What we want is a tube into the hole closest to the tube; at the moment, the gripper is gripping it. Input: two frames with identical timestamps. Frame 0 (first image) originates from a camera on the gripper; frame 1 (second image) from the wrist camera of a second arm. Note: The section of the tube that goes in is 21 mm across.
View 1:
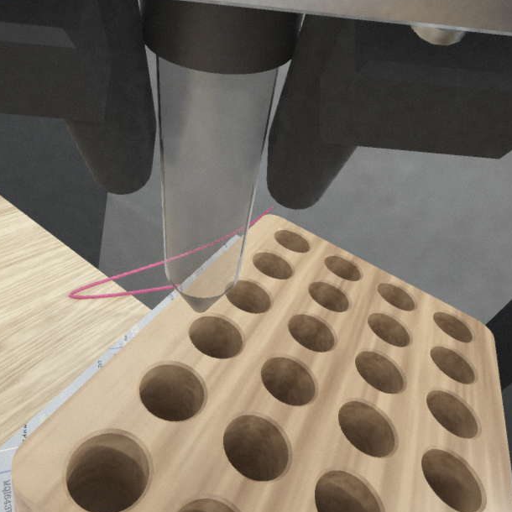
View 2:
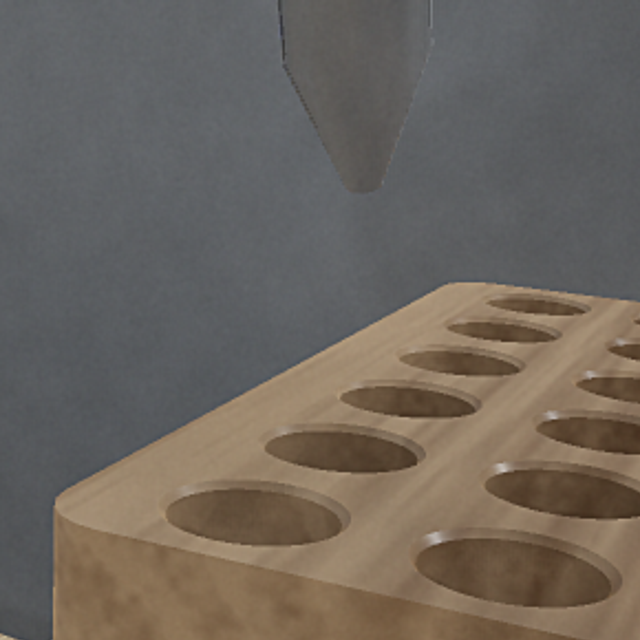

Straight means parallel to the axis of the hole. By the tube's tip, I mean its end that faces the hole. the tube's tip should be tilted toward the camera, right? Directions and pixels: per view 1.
yes

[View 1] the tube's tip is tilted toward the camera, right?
no

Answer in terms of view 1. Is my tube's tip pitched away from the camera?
Yes.

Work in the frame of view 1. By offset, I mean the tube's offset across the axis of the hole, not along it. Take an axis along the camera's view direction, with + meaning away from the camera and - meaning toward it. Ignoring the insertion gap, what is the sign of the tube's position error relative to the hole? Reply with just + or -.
+

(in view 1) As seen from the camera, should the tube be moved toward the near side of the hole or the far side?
near

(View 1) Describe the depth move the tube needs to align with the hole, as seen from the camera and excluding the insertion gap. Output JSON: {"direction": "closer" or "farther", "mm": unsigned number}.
{"direction": "closer", "mm": 5.3}

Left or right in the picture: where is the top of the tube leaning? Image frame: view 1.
Left

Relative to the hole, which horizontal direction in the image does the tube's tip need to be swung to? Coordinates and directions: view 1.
Left
